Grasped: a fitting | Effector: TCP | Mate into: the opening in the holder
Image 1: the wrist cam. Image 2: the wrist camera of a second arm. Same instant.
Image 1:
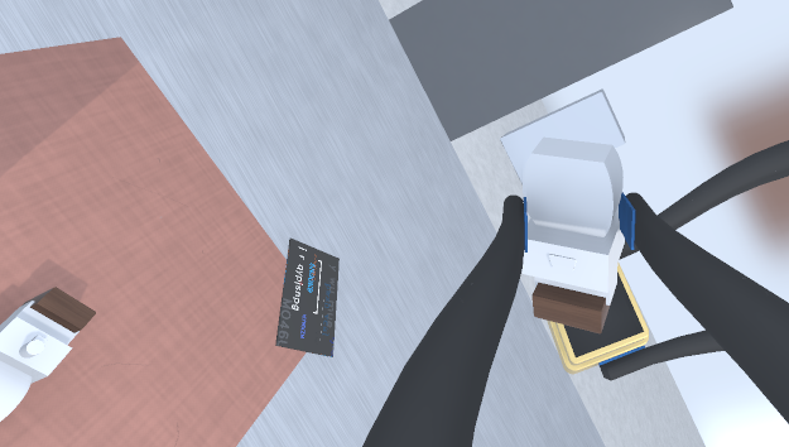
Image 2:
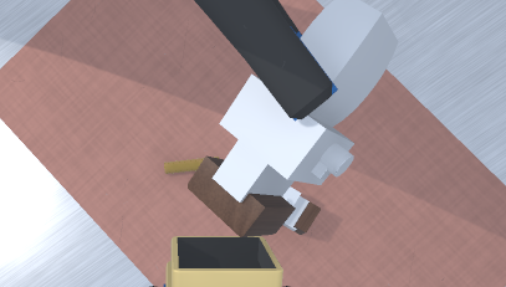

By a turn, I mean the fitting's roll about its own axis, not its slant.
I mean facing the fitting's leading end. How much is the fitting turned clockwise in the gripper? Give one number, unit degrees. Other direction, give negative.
-23

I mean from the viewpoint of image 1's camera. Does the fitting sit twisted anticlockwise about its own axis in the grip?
No

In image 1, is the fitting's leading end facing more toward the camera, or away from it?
Away

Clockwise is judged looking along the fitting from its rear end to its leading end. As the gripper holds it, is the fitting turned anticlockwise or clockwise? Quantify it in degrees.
Clockwise, 23°

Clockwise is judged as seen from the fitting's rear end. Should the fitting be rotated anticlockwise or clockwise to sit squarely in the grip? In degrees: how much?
Anticlockwise, 23°
